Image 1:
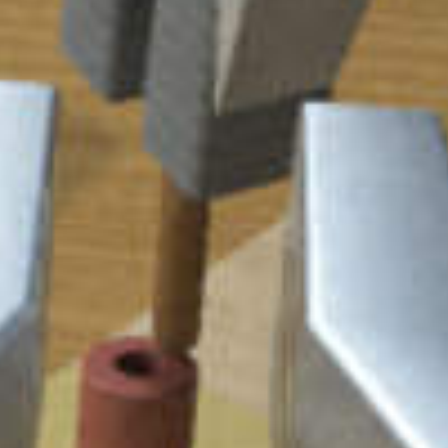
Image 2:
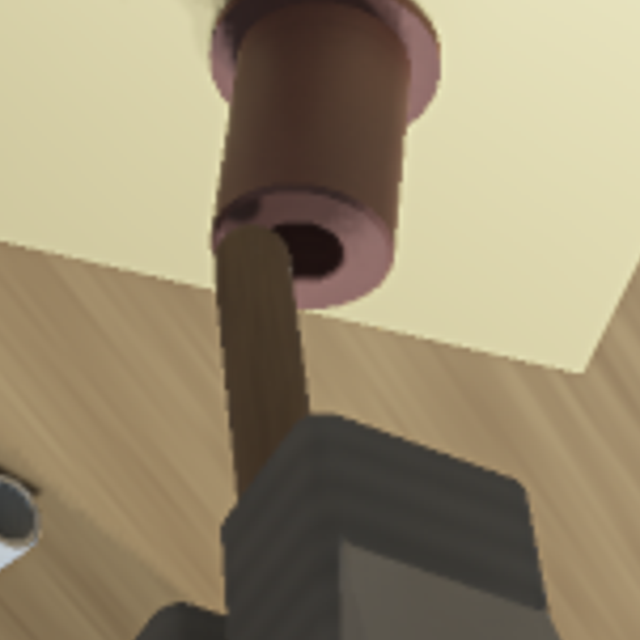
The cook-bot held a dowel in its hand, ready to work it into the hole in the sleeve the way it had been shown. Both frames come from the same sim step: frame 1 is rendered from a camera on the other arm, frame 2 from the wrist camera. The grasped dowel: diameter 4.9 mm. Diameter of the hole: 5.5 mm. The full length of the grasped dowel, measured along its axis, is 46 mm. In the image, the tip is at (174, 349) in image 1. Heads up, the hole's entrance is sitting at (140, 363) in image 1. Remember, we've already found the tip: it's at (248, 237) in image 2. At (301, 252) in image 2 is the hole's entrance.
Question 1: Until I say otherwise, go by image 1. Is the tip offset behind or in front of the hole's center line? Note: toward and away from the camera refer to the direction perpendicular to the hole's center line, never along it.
Behind

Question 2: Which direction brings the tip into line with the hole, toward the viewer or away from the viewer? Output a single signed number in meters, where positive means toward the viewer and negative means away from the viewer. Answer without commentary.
+0.002

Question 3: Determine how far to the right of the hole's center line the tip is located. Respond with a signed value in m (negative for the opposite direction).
+0.003

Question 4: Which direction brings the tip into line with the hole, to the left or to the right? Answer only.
Left

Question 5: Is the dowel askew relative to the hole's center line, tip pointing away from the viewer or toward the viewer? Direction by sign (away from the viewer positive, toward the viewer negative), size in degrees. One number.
+12

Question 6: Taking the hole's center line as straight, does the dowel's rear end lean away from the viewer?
No
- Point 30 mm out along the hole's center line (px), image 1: (162, 89)
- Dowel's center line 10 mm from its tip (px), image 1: (180, 272)
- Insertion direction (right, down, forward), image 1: [-0.08, 0.93, 0.37]
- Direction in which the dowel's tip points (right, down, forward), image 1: [-0.06, 0.83, 0.55]
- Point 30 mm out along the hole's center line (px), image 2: (254, 635)
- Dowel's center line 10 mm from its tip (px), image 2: (261, 346)
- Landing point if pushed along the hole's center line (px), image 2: (250, 228)
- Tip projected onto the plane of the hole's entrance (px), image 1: (174, 356)
